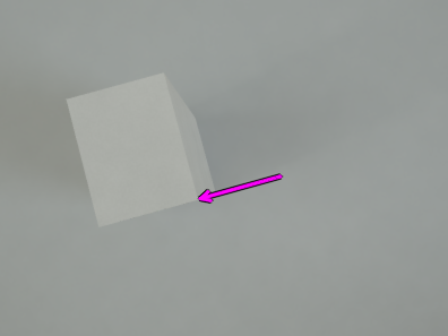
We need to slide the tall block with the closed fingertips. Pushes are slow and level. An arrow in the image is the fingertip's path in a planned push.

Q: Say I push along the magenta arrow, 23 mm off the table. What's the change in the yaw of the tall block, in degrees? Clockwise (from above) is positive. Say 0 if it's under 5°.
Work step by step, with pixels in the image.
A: The push goes from [280, 176] to [200, 198].
In the image, it goes mostly left.
The center of mass is at [159, 158]. Projected to the push's height, it's at [169, 162].
The push's line passes below the center of mass.
Pushing left, below the center of mass, turns it clockwise.
Answer: 16
